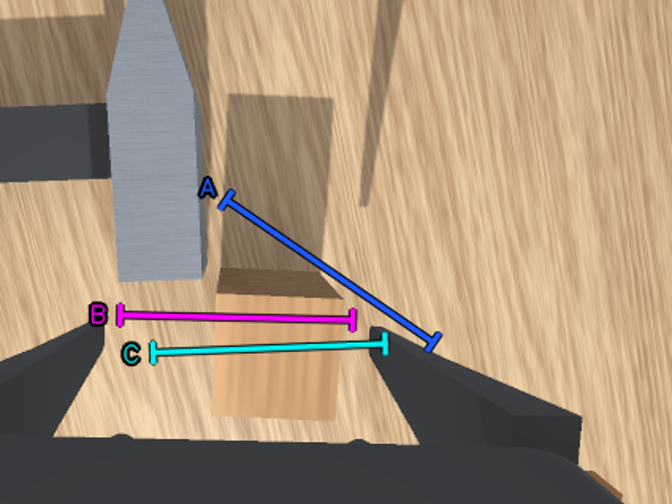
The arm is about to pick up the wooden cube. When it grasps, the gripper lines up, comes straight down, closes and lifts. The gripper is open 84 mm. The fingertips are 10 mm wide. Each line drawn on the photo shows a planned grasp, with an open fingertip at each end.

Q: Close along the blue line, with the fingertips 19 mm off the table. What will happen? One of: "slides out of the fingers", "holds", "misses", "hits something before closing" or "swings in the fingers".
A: slides out of the fingers
